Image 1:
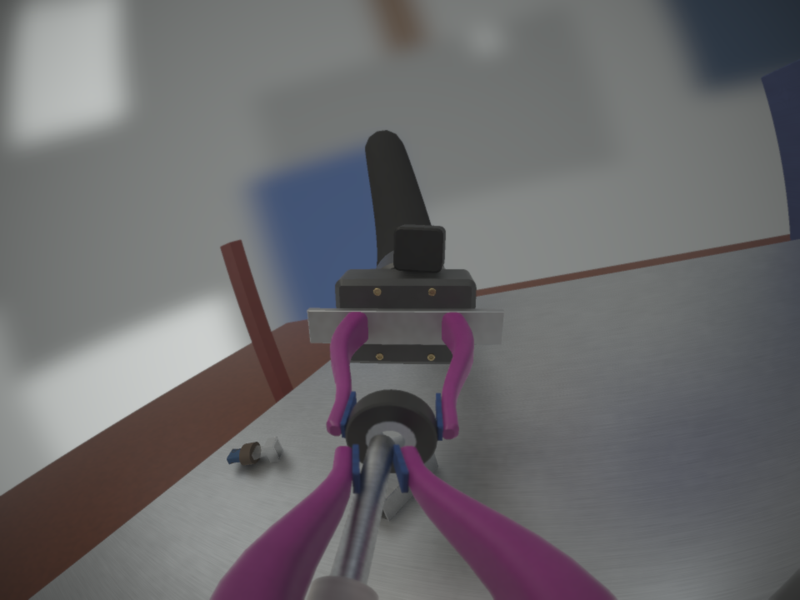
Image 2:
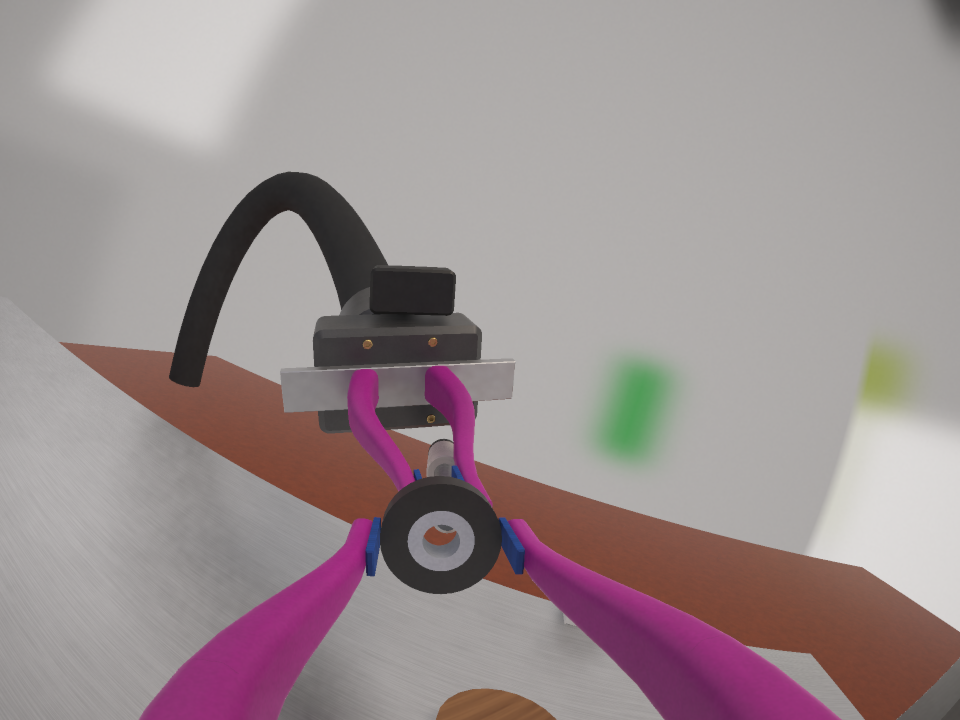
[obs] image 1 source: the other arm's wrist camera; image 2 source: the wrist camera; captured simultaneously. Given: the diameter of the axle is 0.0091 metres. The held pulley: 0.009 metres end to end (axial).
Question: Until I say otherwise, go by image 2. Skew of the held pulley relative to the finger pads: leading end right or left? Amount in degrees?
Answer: 0°

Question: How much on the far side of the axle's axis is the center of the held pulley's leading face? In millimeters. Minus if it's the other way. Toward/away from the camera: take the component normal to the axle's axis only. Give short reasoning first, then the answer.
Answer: Image 2: leading end at (439, 529), axle at (447, 521)
Image 1: leading end at (390, 441), axle at (382, 442)
Let g be the gap along the axis, d the offset away from image 2's camera, and s the offset to the right in image 2
s ≈ -2.4 mm
In image 2 it looks 2.5 mm out along the axis: 0.34 g + 0.94 d + 0.02 s = 2.5
In image 1 it looks 0.8 mm out along the axis: 0.64 g - 0.76 d - 0.13 s = 0.8
Solving: g = 2.8 mm, d = 1.7 mm
So: 1.7

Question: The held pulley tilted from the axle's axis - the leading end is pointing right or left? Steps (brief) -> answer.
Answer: Leading end at (439, 529)
10 mm back along its center line: (441, 542)
If it were straight, that would be at (439, 542)
The difference has a component of 2.0 px right
At about 3.7 px/mm, that's 2.0 / 3.7 = 0.5 mm
Its back end leans asin(0.5 / 10) = 3° that way, so its leading end points left
So: left

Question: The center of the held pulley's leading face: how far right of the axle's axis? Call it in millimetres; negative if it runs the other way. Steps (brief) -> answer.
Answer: Leading end at (439, 529), axle at (447, 521)
Gap along the axis ≈ 2.8 mm
Pushed straight on, it lands at (439, 526)
Its miss has a component of 8.2 px left
Scale that way ≈ 3.36 px/mm
Offset = 8.2 / 3.36 = 2.4 mm
So: -2.4
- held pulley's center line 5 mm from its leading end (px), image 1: (391, 433)
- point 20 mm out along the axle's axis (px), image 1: (390, 411)
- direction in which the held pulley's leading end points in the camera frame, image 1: [-0.06, 0.29, -0.96]
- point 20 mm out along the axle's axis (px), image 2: (448, 547)
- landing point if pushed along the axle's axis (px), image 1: (389, 446)

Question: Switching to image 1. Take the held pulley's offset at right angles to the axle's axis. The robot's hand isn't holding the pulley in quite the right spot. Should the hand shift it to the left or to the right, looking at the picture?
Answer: It should shift it to the left.
